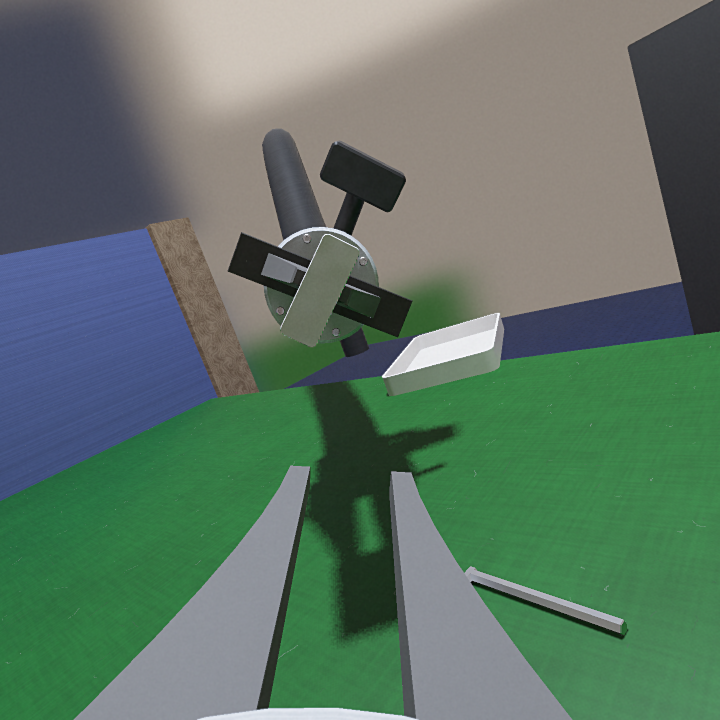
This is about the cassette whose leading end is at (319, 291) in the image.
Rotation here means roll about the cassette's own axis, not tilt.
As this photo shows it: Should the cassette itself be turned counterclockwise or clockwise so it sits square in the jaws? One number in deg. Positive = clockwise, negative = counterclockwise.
-4.5
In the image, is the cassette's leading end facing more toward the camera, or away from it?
Toward
